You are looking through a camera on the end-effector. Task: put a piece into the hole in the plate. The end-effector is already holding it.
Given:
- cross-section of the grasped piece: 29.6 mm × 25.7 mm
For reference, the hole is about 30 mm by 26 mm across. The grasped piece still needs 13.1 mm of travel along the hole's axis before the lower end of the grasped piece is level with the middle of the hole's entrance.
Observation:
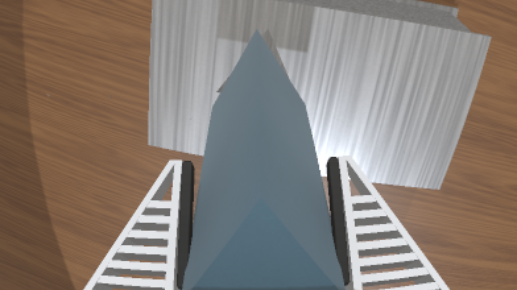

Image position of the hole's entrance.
(261, 76)

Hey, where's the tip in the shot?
(258, 81)

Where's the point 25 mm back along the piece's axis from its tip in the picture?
(259, 121)

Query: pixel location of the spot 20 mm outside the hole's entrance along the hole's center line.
(254, 103)

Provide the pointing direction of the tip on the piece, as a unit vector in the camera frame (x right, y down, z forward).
[0.00, -0.35, 0.94]

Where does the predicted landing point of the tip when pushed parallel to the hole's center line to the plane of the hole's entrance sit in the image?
(262, 65)

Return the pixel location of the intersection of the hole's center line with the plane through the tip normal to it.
(256, 93)

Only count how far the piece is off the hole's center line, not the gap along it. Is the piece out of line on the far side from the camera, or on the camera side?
On the camera side, 4.1 mm.

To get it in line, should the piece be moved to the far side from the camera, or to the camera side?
To the far side from the camera, 4.1 mm.

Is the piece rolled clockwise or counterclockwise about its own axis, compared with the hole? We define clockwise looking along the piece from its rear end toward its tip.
counterclockwise

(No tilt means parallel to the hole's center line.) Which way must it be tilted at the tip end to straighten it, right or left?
right
